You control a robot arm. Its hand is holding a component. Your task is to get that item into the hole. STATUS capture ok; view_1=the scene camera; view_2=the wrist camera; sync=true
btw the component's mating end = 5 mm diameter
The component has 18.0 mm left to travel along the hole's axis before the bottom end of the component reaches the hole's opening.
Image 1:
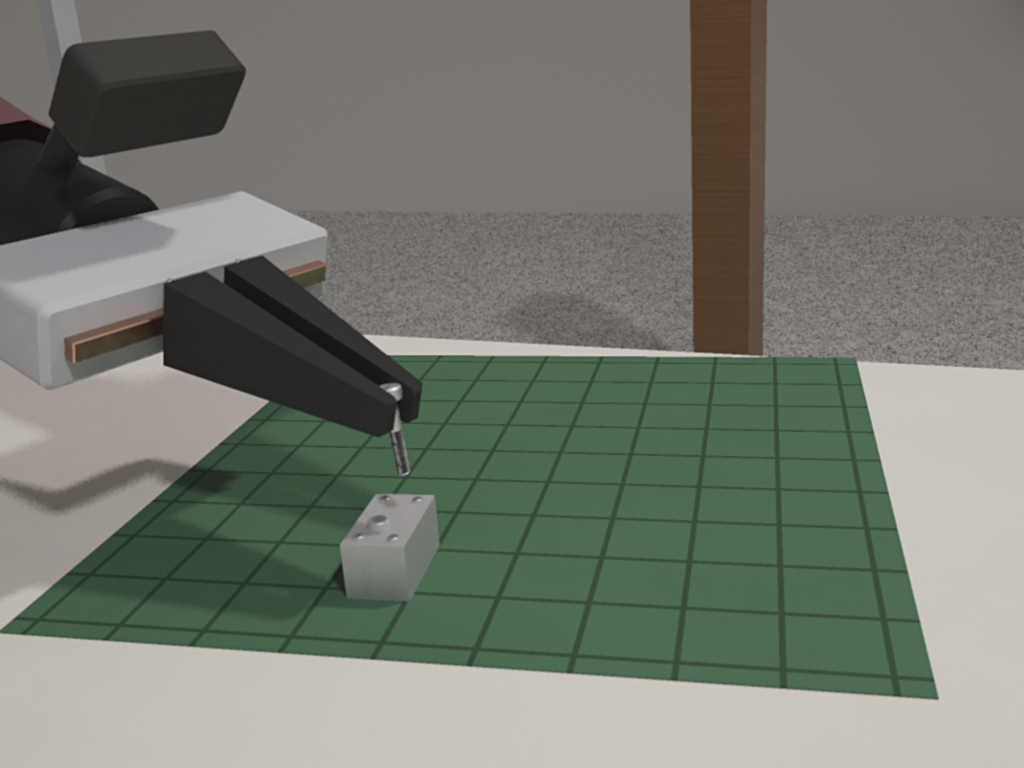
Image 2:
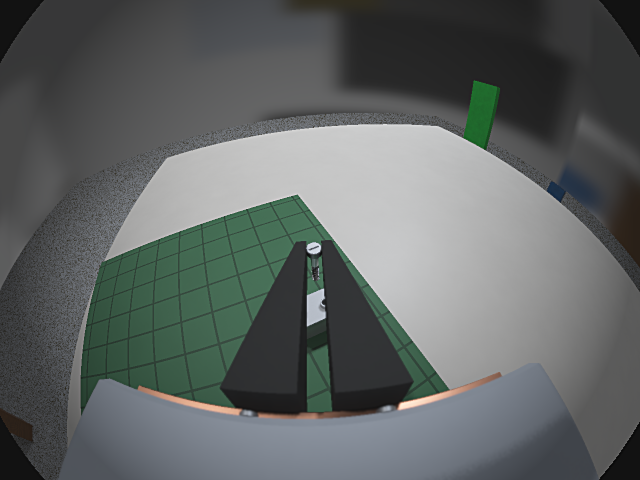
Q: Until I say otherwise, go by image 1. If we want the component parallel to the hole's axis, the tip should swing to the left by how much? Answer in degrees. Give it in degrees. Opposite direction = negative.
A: 4

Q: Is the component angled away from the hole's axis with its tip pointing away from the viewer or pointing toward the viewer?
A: toward

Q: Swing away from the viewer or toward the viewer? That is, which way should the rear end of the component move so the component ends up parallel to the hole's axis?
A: toward

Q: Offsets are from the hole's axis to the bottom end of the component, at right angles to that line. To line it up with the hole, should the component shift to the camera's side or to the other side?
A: the other side

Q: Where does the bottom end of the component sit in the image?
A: [403, 473]

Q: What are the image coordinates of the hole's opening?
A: [378, 518]

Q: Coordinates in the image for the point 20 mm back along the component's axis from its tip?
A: [393, 421]

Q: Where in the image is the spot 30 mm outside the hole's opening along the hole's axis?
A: [370, 444]

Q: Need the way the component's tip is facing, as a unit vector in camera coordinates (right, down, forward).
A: [0.15, 0.95, 0.27]

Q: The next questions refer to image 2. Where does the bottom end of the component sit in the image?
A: [315, 278]

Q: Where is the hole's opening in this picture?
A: [325, 302]

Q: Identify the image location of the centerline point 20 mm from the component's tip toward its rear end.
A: [314, 261]

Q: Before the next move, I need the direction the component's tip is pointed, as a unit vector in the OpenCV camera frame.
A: [0.01, 0.66, 0.75]

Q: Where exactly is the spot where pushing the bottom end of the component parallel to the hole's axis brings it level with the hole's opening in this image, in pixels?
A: [316, 292]

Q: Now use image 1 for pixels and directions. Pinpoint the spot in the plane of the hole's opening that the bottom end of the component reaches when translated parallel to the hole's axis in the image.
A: [408, 517]

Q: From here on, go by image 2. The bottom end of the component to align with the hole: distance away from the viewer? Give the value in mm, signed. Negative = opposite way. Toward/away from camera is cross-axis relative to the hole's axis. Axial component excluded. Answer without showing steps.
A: -9

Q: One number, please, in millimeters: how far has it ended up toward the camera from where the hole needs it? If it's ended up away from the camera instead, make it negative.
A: -9 mm
